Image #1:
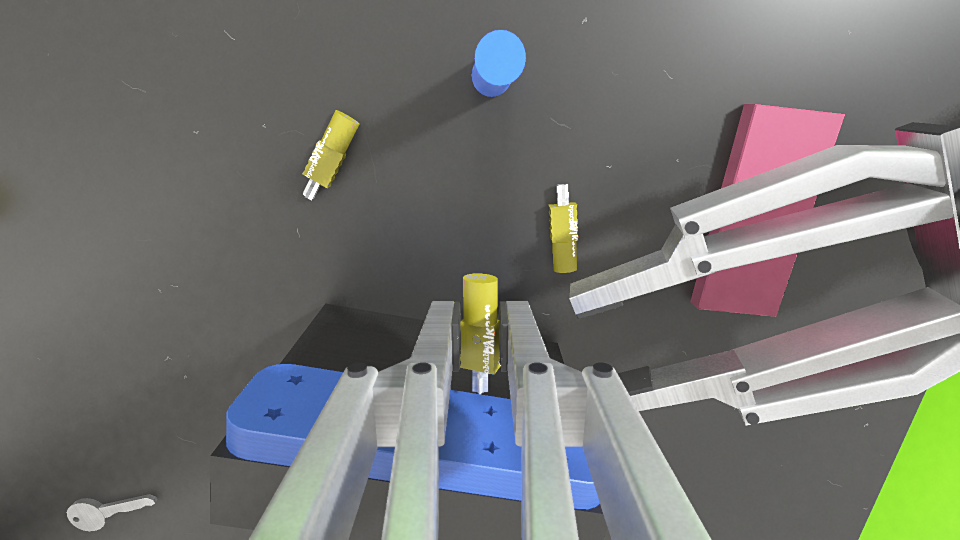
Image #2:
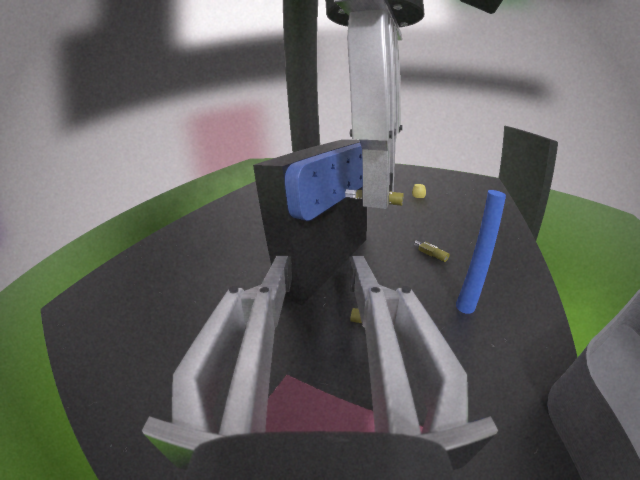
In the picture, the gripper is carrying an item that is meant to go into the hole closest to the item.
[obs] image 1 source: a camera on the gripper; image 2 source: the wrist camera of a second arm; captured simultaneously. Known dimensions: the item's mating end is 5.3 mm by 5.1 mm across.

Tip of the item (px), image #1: [480, 390]
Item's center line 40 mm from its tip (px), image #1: [480, 282]

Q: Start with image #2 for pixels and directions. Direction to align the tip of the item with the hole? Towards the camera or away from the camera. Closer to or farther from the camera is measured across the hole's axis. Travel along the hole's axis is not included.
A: Towards

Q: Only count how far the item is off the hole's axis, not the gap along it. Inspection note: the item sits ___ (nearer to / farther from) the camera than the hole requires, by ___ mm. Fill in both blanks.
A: Farther from, 4.4 mm
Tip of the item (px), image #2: [345, 193]
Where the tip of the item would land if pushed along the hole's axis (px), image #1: [476, 407]

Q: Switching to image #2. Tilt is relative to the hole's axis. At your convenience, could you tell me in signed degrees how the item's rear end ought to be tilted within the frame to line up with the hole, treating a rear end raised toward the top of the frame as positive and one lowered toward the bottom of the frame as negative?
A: -3°

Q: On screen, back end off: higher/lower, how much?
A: Higher, 3°
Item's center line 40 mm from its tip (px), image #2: [400, 199]
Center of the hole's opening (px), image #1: [488, 410]
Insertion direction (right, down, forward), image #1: [-0.18, 0.93, 0.33]

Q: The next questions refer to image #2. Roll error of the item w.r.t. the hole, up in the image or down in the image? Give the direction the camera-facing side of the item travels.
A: Up

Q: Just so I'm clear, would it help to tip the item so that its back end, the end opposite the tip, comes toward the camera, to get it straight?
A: Yes

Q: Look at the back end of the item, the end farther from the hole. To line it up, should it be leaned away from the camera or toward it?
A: Toward it
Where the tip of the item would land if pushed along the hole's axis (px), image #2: [337, 191]
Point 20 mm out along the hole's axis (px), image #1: [500, 361]
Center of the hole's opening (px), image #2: [334, 192]
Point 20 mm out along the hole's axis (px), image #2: [359, 196]

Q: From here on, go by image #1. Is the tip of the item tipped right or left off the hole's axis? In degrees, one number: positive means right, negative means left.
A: 11
